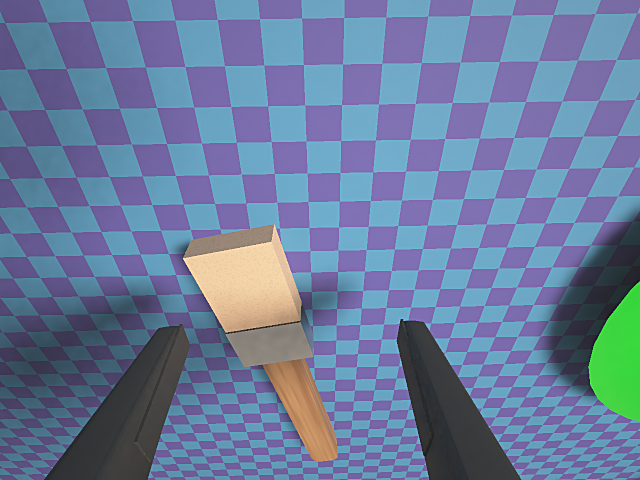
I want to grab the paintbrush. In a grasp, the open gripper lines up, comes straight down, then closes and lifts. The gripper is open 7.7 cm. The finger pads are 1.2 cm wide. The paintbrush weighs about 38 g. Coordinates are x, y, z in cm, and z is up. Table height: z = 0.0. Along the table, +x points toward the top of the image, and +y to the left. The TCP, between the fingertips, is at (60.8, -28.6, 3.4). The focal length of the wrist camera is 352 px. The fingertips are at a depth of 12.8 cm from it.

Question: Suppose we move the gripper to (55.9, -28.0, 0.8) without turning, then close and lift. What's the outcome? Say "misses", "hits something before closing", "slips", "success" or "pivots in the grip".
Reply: success

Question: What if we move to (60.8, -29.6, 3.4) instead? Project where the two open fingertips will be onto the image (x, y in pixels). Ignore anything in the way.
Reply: (213, 334) and (424, 329)

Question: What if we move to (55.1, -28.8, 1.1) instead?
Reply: (228, 370) and (377, 366)
